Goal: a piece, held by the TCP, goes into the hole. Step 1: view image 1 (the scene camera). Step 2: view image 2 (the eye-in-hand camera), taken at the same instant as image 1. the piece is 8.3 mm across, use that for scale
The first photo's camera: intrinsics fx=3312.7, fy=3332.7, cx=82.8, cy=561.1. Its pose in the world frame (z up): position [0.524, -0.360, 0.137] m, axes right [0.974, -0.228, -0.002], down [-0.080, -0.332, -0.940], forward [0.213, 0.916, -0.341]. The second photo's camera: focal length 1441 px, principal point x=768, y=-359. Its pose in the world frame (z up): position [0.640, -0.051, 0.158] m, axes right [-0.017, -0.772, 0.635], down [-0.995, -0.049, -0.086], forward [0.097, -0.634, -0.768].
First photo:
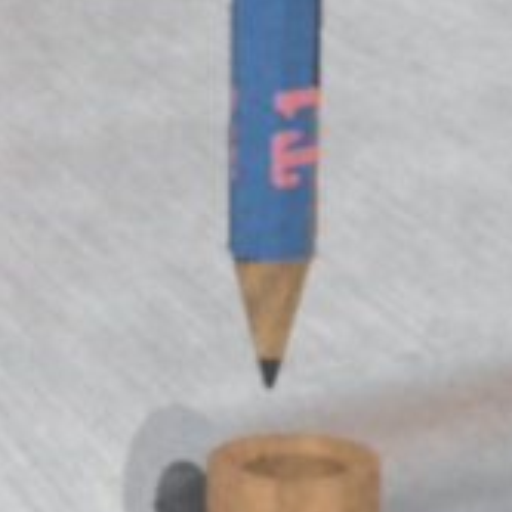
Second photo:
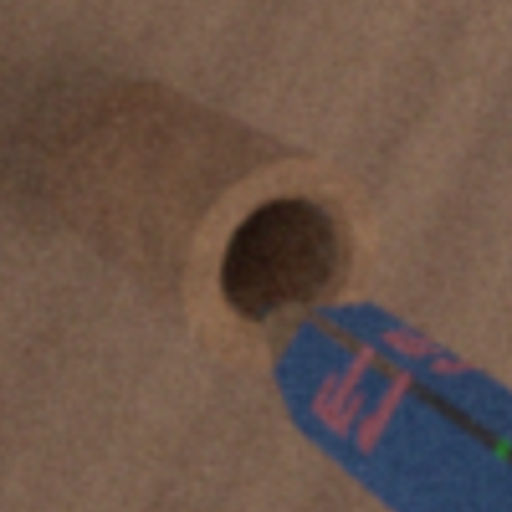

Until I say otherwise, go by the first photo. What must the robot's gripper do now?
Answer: Move the piece 2.3 mm to the right and 3.1 mm toward the viewer. Then push it straight in.
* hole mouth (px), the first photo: x=294, y=459
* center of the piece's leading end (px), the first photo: x=269, y=387
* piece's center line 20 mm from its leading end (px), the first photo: x=273, y=164
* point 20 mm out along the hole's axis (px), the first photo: x=298, y=236
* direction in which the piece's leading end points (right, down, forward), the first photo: [0.00, 0.94, 0.34]
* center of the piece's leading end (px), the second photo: x=264, y=311
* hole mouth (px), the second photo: x=285, y=262
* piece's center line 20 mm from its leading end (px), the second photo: x=384, y=400
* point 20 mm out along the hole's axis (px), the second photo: x=400, y=336
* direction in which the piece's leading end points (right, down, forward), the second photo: [-0.64, 0.09, 0.77]
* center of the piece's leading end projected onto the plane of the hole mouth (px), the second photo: x=237, y=291
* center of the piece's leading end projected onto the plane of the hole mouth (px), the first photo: x=268, y=448
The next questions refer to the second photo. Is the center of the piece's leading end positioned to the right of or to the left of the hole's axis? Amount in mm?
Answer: 3.6 mm left
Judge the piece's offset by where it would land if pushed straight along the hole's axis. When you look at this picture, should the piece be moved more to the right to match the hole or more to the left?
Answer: right
